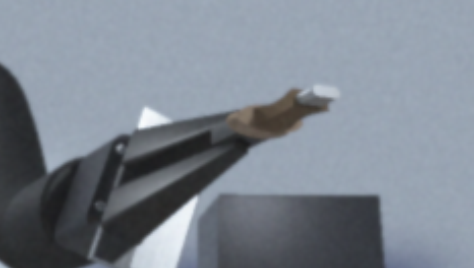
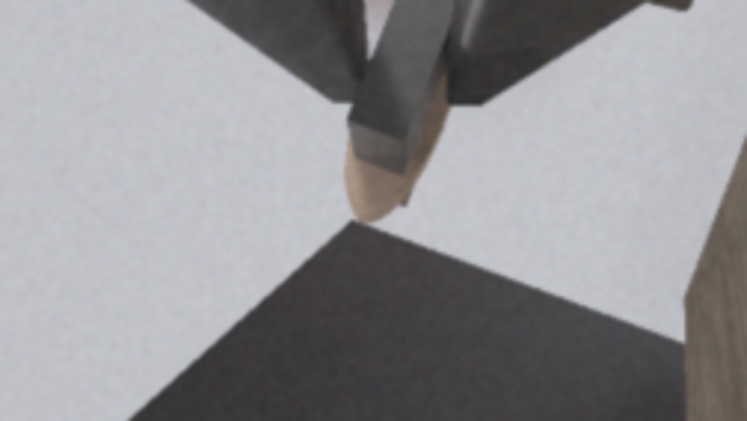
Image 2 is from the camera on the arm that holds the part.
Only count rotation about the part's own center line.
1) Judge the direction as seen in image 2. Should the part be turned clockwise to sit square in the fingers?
no

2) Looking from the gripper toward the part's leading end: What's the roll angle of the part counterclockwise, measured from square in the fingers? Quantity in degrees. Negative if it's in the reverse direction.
-20

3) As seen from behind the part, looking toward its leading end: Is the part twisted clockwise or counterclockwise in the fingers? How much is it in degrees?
clockwise, 20 degrees

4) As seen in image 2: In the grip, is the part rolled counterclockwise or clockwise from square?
clockwise
